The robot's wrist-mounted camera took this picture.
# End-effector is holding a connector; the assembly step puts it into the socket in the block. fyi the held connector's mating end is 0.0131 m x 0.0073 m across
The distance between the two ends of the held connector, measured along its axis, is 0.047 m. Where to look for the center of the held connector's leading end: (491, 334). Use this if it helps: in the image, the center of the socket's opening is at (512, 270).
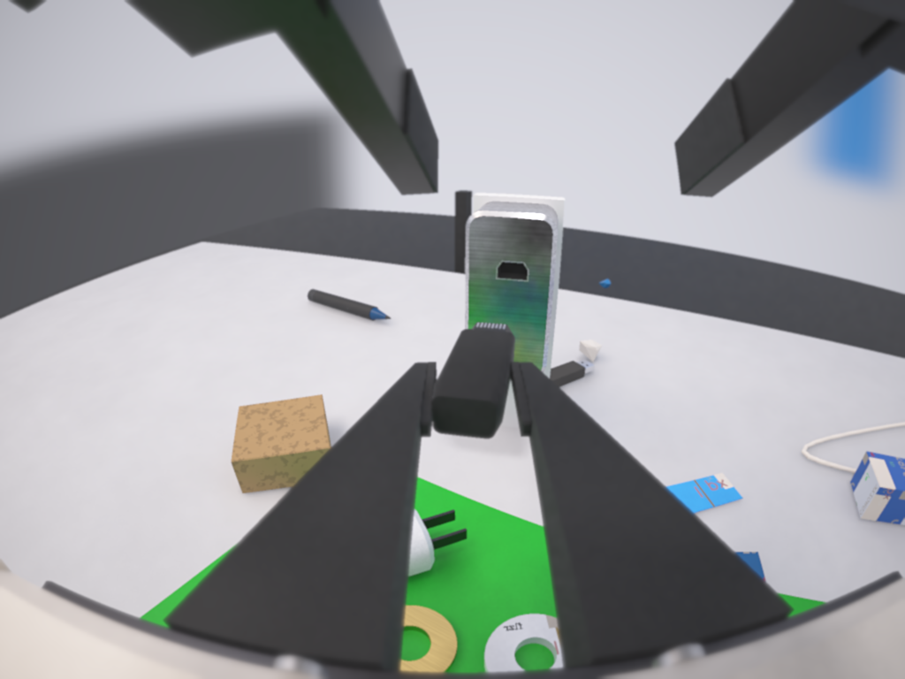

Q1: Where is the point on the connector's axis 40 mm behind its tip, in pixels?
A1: (469, 400)
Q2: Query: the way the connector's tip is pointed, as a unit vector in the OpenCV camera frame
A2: [0.18, -0.36, 0.91]
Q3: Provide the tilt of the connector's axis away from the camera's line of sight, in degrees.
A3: 23.2 degrees
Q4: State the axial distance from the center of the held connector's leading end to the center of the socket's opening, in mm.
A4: 74 mm
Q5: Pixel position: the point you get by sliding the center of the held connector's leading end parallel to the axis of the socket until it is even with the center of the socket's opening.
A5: (515, 267)
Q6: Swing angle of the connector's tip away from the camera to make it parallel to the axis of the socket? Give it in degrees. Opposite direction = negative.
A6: -2.7
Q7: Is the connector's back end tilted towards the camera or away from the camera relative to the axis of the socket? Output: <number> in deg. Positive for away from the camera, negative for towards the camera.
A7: -2.7
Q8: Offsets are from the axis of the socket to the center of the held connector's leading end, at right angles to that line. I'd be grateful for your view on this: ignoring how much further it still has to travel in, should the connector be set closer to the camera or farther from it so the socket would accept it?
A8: farther
